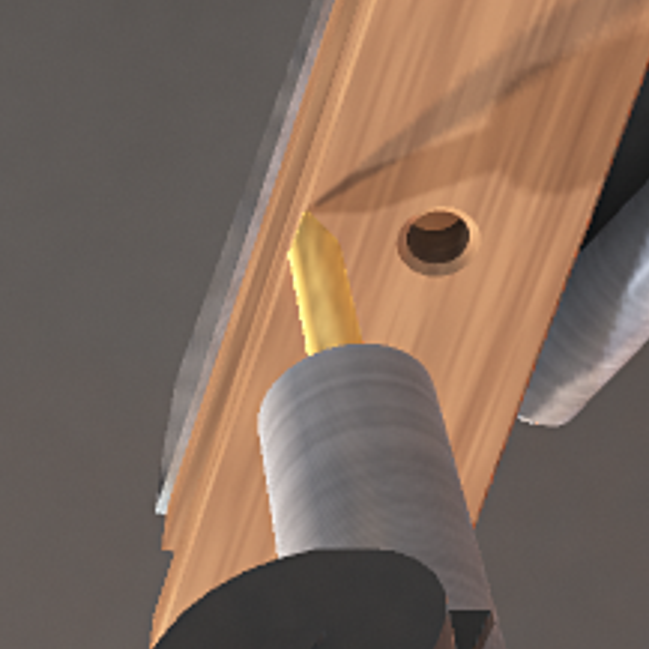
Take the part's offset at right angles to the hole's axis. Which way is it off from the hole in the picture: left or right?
Left
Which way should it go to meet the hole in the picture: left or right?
Right
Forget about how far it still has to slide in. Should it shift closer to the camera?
No
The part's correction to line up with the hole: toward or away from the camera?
Away
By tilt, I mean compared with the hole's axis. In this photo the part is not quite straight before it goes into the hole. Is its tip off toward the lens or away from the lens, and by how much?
Toward the lens, 6.5°
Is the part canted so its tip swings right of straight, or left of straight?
Left
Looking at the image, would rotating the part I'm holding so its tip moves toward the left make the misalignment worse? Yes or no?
Yes
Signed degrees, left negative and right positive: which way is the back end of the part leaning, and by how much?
+6.3°
